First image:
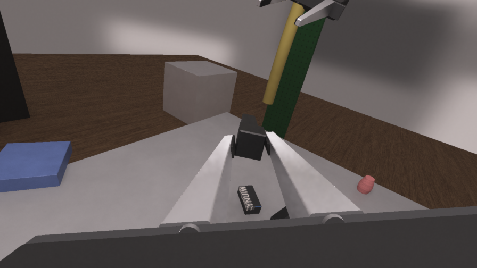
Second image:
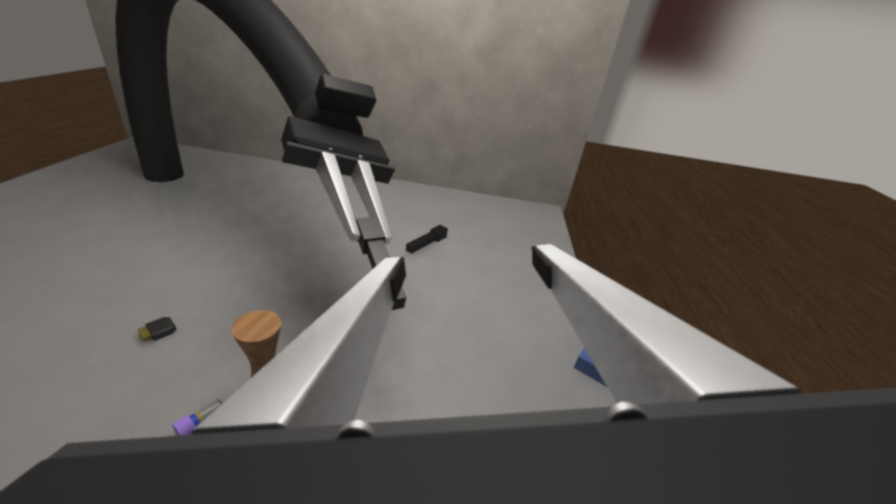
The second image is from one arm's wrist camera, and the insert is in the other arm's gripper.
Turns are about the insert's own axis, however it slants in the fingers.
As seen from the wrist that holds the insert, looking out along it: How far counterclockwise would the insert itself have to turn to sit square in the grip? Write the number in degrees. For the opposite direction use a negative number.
17
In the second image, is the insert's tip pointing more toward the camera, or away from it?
Toward
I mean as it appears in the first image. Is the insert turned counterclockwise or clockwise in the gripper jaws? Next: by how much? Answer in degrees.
Clockwise, 17°
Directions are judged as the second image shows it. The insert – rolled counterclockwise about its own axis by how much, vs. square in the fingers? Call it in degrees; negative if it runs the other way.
17
